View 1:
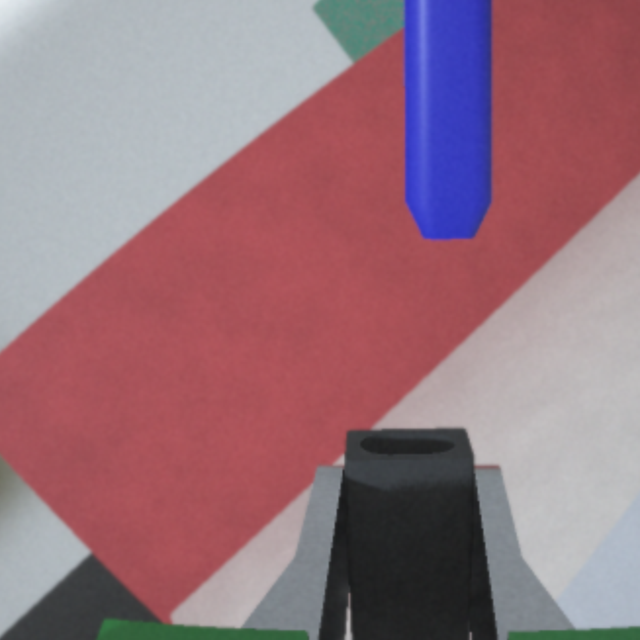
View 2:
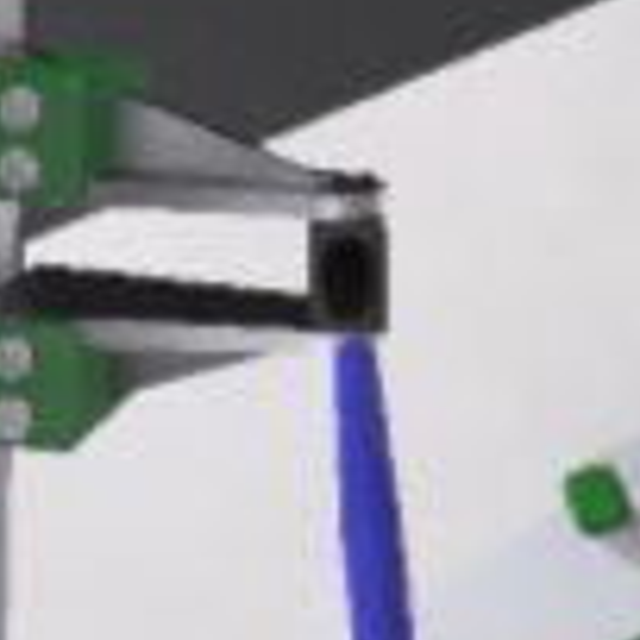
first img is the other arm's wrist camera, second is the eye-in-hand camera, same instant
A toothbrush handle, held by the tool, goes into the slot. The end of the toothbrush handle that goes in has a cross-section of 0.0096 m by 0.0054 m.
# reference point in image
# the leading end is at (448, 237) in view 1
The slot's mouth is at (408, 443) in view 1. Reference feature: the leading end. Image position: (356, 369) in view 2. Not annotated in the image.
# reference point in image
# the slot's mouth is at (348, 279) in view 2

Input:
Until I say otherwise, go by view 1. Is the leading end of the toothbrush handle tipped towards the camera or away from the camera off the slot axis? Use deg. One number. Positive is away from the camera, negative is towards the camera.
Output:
0
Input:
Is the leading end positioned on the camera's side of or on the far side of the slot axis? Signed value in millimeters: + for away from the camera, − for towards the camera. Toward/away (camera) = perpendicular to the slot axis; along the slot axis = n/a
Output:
+0.5
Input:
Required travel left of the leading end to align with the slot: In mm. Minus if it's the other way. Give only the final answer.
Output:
+4.6
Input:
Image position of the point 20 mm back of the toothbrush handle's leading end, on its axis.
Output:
(448, 55)
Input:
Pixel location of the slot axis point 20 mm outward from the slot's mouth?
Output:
(407, 272)
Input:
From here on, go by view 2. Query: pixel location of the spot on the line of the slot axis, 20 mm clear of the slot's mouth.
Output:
(352, 320)
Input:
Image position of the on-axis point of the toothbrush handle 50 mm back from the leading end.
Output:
(372, 537)
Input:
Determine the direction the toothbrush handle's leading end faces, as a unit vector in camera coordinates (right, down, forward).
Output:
[0.02, -0.01, 1.00]
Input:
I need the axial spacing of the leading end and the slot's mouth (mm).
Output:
23.8 mm
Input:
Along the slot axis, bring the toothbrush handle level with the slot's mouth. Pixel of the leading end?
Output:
(350, 315)
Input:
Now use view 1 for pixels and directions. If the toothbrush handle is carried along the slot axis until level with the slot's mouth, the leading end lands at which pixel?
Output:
(447, 441)
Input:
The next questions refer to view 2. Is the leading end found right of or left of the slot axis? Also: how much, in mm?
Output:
Right, 0.3 mm
